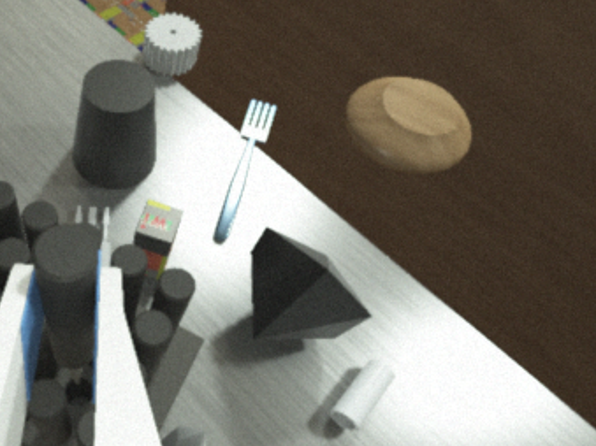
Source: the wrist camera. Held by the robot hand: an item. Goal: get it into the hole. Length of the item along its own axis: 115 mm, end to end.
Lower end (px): [77, 382]
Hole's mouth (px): [79, 391]
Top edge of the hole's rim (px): [79, 377]
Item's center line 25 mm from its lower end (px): [75, 366]
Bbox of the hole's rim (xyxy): [64, 377, 93, 406]
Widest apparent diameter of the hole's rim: 29 px
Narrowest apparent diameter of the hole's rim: 29 px
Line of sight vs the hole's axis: 13°
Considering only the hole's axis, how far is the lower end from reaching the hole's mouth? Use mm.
Unclear from nearly end-on: about 10 to 35 mm. A look from the side would help.
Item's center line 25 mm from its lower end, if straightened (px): [75, 366]
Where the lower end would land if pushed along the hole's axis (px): [78, 396]
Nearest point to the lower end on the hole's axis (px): [77, 377]
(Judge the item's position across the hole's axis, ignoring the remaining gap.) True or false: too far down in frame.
True
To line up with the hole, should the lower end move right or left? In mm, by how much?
0.3 mm right
